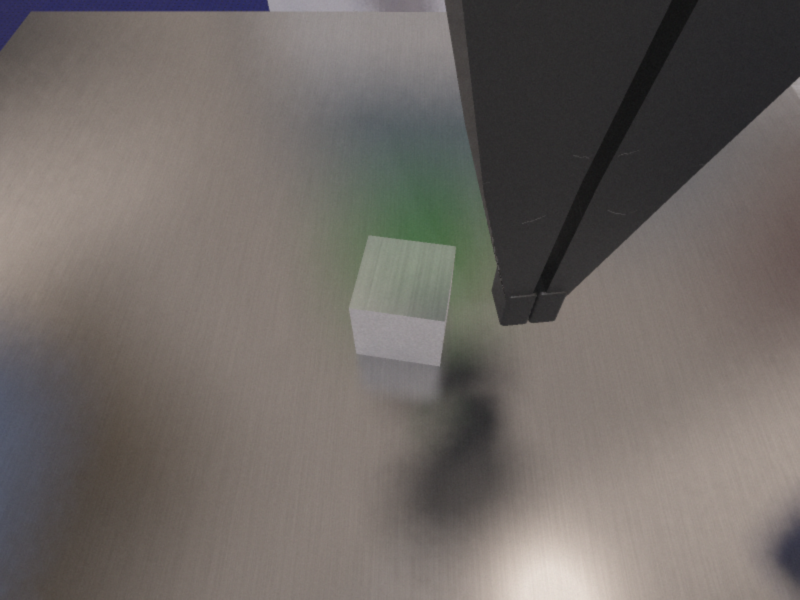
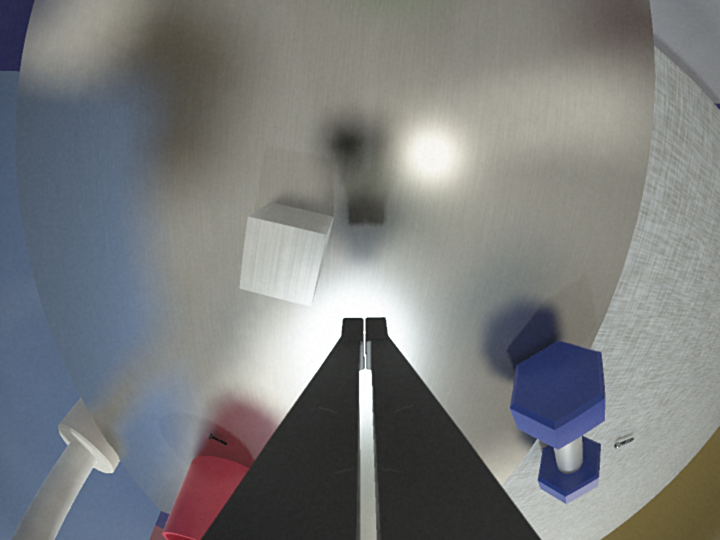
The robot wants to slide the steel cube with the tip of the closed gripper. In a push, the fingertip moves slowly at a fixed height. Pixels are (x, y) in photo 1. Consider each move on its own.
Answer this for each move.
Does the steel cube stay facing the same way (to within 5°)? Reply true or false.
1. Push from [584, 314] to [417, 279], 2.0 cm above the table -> false
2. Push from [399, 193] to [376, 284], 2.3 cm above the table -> false
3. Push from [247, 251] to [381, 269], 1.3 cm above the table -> false
